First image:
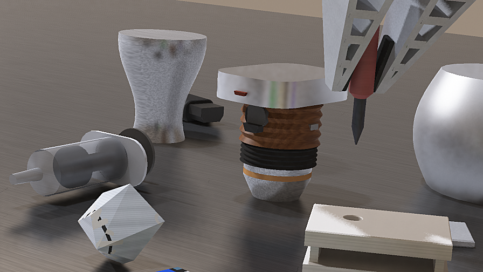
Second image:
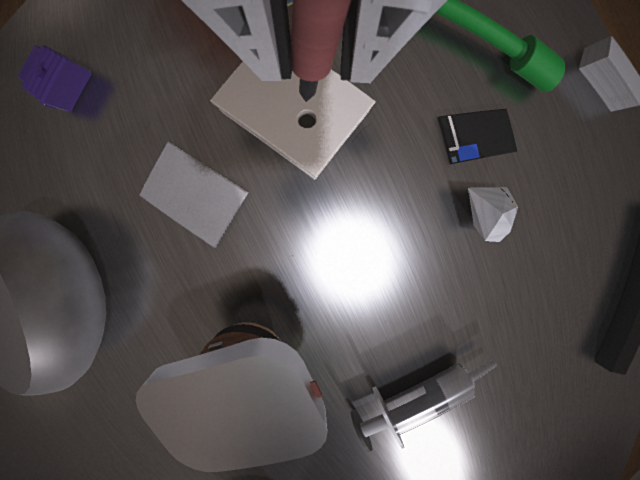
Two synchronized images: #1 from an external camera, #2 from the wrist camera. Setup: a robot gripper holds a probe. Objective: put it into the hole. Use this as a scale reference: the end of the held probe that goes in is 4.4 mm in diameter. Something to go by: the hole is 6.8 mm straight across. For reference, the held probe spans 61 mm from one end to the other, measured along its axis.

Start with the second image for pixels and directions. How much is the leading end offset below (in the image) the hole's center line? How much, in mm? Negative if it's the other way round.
2

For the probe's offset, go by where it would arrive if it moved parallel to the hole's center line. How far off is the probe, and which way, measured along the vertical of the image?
2 mm toward the bottom

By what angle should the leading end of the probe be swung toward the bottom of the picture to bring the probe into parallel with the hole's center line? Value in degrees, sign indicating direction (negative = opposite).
-6

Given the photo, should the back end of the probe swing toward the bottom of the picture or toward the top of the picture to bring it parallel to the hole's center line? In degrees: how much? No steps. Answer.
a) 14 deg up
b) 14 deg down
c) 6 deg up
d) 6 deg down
d
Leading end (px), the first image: [355, 144]
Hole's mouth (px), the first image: [353, 217]
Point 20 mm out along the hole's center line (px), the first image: [357, 164]
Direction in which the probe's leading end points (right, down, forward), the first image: [-0.06, 0.95, 0.32]
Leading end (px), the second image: [306, 100]
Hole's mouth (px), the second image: [306, 119]
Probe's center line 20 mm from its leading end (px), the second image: [311, 63]
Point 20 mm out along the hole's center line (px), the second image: [306, 101]
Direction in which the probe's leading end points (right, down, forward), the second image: [-0.10, -0.03, 0.99]
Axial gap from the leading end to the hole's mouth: 27 mm
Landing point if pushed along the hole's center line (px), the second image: [306, 124]
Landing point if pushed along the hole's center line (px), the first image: [349, 216]
